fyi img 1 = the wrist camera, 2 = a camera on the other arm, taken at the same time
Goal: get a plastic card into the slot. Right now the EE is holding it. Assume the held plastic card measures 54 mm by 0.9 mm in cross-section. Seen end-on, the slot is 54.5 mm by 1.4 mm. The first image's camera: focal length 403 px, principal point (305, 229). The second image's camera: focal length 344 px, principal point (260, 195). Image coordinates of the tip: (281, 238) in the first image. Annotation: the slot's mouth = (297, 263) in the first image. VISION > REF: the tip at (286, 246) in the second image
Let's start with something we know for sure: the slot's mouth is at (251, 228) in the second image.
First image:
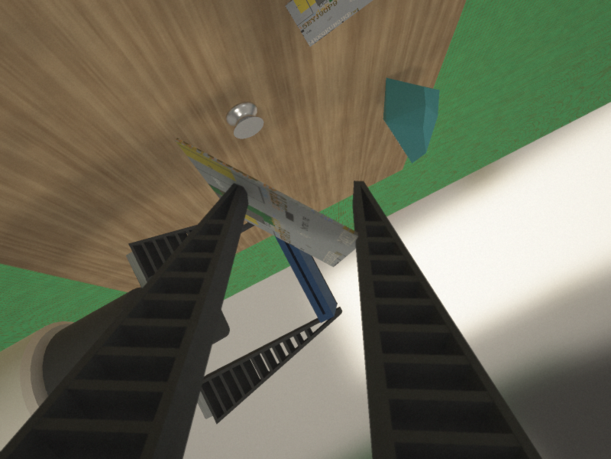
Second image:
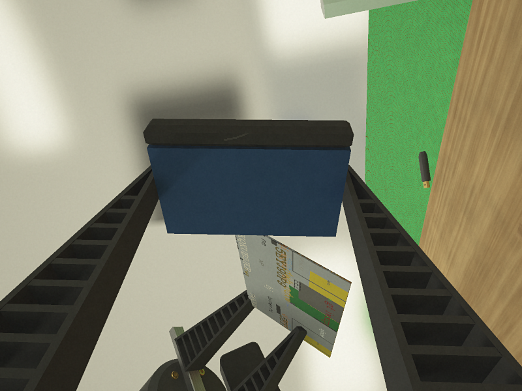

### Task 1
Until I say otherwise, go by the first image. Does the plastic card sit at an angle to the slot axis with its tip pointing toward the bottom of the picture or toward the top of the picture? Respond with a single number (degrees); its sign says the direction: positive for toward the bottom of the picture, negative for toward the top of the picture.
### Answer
8
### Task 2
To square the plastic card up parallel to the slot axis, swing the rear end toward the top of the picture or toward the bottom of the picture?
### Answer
Down
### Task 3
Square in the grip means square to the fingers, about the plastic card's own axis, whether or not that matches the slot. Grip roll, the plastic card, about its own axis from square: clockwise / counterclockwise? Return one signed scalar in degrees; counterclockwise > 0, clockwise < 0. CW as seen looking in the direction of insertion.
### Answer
-27
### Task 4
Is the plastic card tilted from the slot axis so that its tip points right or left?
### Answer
Left
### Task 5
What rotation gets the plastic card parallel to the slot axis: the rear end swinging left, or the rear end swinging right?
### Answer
Left
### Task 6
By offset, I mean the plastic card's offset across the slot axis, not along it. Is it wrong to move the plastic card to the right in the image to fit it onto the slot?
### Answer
No
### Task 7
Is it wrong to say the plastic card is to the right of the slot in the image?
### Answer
Yes
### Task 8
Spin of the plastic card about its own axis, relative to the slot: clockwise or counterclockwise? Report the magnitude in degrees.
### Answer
34° counterclockwise
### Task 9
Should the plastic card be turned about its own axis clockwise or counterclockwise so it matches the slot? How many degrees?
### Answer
34° clockwise
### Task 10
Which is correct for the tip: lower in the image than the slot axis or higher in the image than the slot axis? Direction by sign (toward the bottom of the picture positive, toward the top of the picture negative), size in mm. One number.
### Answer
-11.7
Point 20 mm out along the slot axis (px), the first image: (290, 265)
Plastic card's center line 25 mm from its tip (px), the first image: (279, 229)
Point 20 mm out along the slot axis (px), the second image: (252, 264)
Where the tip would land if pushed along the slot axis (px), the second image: (287, 228)
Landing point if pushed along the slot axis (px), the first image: (285, 238)
